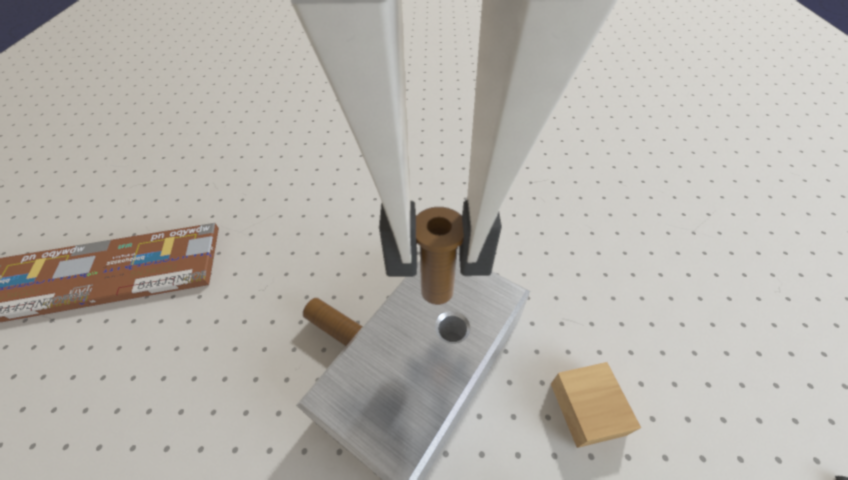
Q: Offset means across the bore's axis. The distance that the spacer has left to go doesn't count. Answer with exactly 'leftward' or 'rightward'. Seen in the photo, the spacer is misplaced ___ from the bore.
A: leftward
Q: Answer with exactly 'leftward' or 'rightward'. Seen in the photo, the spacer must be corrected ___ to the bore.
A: rightward
